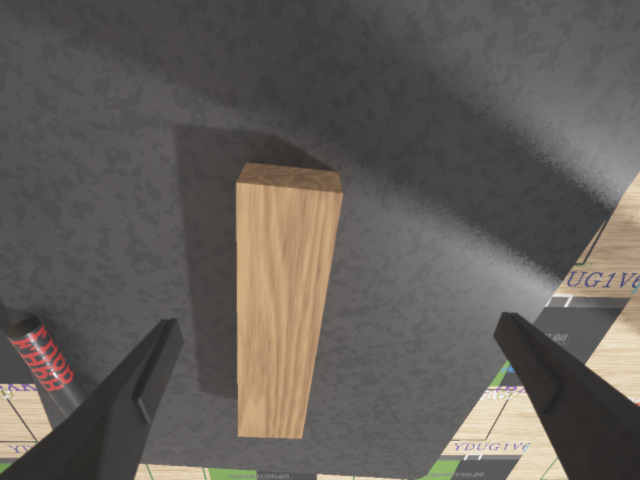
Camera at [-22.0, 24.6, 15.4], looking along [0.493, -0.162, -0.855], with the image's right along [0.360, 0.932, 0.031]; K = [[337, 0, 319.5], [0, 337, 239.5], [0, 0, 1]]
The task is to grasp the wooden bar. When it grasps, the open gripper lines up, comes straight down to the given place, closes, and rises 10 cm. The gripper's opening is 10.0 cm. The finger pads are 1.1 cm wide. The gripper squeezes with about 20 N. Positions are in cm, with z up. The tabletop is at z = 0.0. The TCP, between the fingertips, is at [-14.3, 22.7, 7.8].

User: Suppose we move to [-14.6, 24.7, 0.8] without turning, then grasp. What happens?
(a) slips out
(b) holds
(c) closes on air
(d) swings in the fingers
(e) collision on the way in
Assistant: e

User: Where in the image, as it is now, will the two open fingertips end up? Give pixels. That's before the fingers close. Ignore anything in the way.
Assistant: [262, 205] and [470, 203]

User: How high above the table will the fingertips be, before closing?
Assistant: 0.8 cm

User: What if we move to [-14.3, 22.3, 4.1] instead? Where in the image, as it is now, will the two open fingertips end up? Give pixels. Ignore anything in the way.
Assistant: [203, 265] and [447, 261]

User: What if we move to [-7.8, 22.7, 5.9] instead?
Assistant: [275, 394] and [491, 388]
